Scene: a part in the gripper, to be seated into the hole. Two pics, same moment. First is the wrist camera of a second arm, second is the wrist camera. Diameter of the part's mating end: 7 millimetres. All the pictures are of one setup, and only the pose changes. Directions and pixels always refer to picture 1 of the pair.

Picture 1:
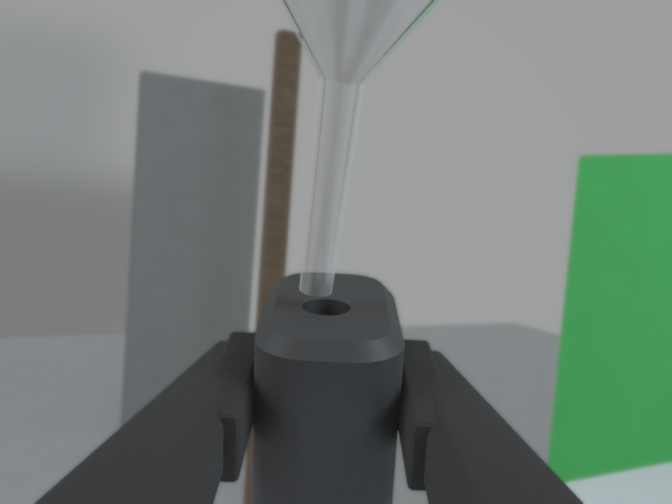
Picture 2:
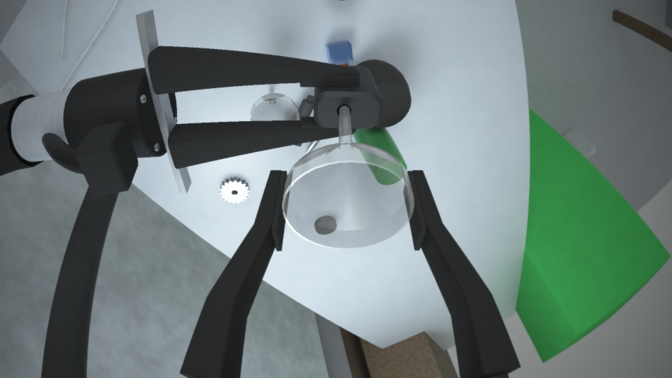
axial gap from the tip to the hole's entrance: 2.9 mm

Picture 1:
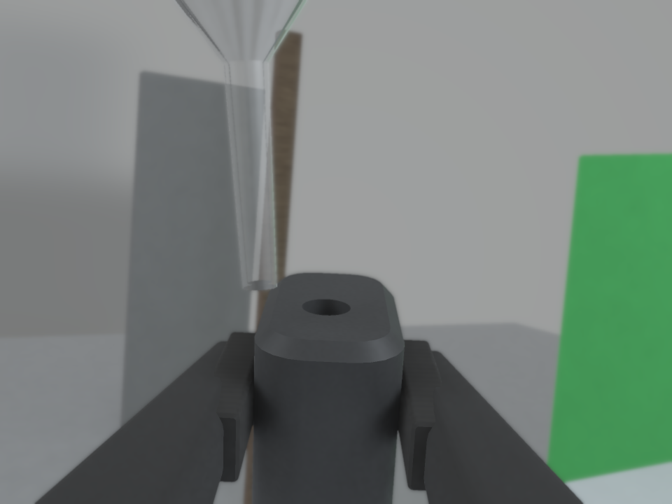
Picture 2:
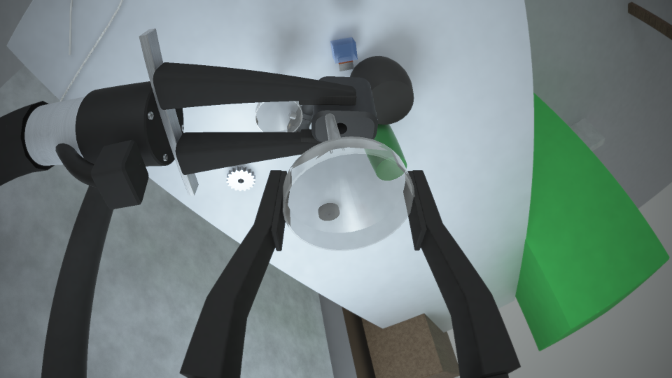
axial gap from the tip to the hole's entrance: 5.2 mm

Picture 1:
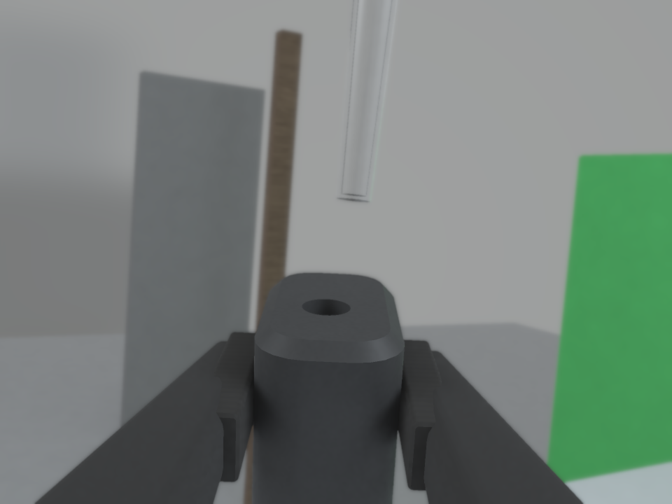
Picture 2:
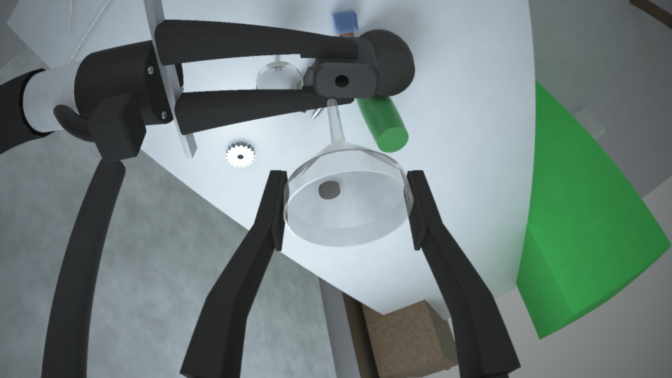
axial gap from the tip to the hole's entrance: 20.0 mm

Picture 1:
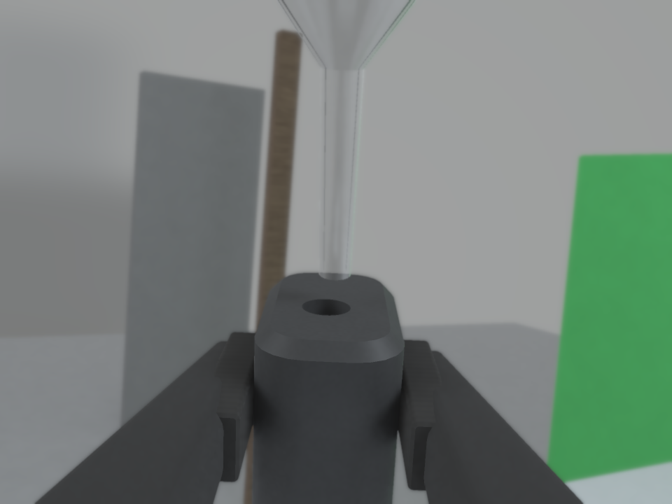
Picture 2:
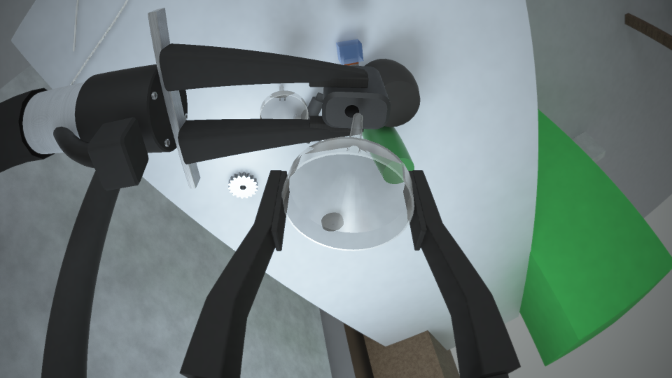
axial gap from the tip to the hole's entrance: 5.0 mm

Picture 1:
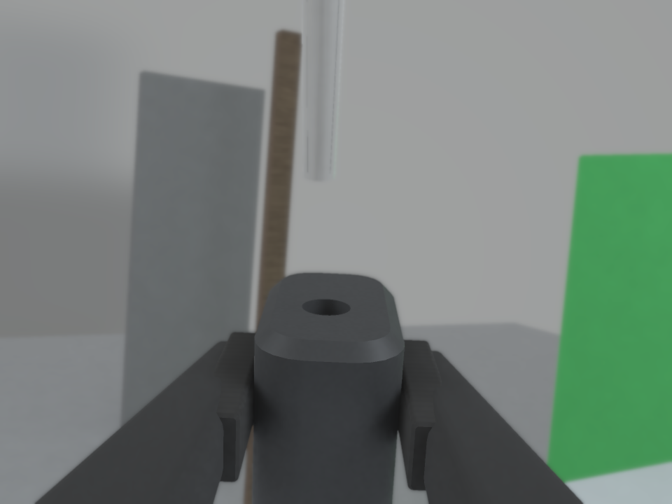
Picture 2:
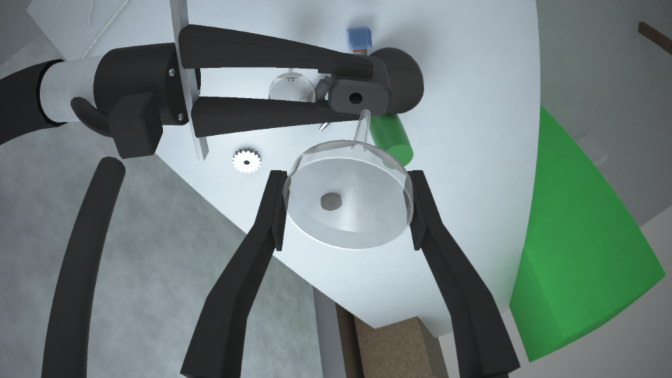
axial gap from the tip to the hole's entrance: 21.7 mm

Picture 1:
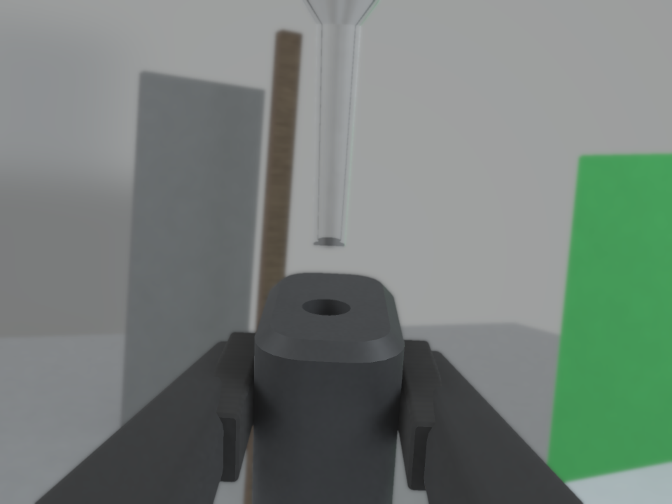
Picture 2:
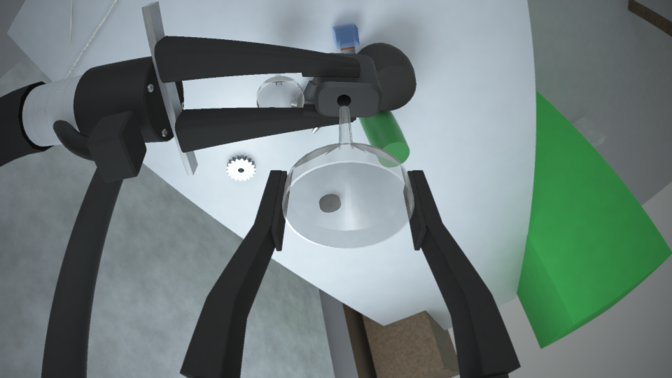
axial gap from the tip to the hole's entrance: 11.1 mm
